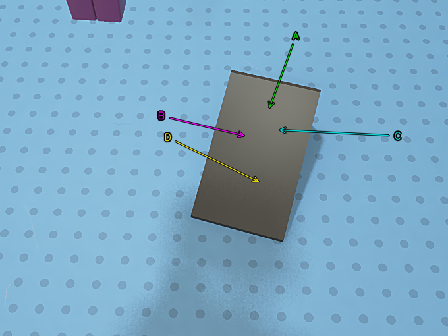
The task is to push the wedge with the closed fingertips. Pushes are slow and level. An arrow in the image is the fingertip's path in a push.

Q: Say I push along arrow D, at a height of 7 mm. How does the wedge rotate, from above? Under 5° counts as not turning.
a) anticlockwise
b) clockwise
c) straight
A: a
